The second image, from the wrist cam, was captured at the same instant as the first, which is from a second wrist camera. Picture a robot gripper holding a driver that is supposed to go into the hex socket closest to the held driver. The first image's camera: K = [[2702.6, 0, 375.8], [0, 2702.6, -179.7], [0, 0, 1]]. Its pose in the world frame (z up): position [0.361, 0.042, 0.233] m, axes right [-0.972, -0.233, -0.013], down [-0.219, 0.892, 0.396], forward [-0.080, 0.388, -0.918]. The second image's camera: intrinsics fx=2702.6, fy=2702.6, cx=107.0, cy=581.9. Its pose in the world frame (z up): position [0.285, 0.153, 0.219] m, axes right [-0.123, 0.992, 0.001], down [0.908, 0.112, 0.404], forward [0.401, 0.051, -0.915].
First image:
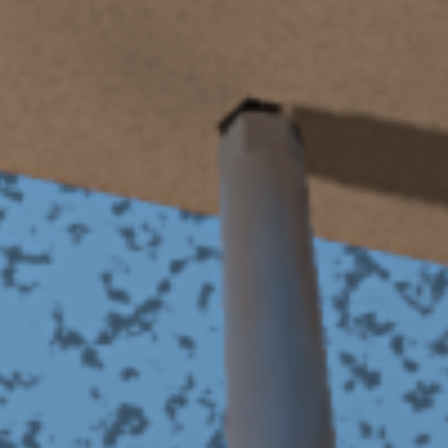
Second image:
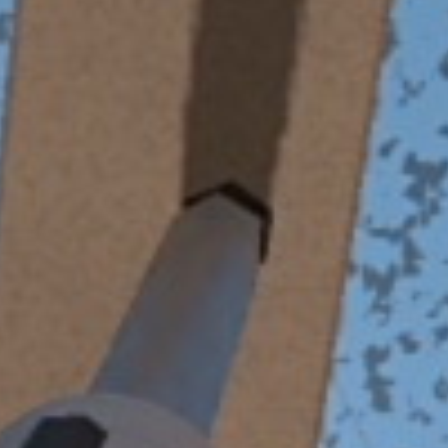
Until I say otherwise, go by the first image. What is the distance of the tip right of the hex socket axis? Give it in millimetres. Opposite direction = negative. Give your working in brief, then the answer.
Tip at (260, 145), hex socket at (260, 134)
Gap along the axis ≈ 3.3 mm
Pushed straight in, it lands at (262, 127)
Its miss has a component of 0.9 px right
Scale that way ≈ 10.59 px/mm
Offset = 0.9 / 10.59 = 0.1 mm
Answer: 0.1
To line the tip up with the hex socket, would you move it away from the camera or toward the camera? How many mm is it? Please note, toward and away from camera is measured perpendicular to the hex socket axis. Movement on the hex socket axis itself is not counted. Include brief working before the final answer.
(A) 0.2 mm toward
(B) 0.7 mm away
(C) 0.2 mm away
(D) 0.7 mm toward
The first image: tip at (260, 145), hex socket at (260, 134)
The second image: tip at (216, 242), hex socket at (224, 231)
Let g be the gap along the axis, d the offset away from the first image's camera, and s the offset to the right in the first image
s ≈ 0.1 mm
In the first image it looks 1.0 mm out along the axis: 0.5 g + 0.87 d = 1.0
In the second image it looks -0.7 mm across the axis (right is positive): 0.99 d + 0.15 s = -0.7
Solving: g = 3.3 mm, d = -0.7 mm
Answer: B
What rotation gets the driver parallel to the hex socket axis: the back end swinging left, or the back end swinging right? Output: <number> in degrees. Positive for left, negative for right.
4
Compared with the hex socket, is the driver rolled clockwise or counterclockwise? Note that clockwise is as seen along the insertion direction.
Counterclockwise
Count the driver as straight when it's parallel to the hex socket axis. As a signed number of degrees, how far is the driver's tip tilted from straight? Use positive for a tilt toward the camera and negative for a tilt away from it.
-7°
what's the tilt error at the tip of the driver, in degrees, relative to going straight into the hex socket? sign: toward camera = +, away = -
-7°
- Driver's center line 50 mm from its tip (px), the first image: (279, 409)
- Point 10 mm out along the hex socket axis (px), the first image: (254, 189)
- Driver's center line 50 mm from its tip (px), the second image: (145, 421)
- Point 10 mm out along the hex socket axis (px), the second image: (230, 268)
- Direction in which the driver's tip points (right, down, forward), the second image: [0.12, -0.34, 0.93]
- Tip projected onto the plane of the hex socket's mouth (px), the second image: (215, 230)
